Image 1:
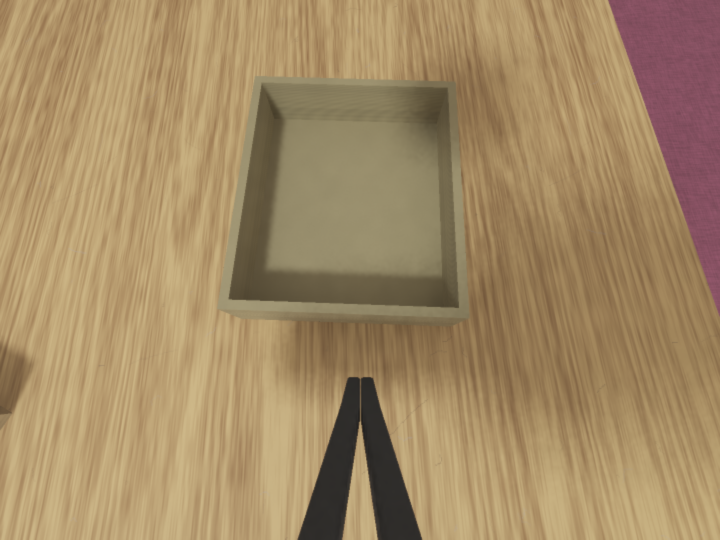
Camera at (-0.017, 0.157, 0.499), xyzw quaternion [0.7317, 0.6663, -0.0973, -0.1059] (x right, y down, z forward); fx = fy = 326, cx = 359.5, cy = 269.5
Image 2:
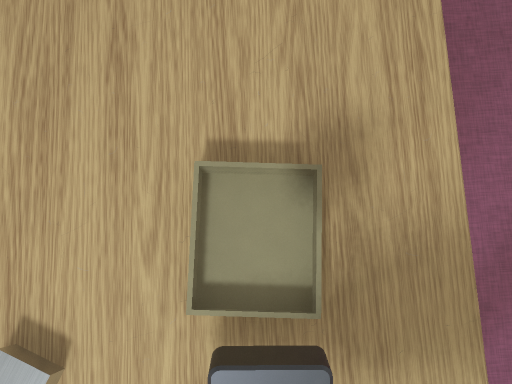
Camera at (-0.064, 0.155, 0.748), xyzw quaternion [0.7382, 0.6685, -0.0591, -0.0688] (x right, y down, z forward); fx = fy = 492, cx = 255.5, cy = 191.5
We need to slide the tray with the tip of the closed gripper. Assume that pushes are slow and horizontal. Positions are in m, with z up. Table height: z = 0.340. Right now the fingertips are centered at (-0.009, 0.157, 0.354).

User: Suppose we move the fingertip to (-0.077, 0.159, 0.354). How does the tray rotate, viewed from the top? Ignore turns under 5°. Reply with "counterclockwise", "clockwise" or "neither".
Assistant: neither

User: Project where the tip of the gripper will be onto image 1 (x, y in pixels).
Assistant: (351, 235)

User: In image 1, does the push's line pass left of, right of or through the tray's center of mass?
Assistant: Through it
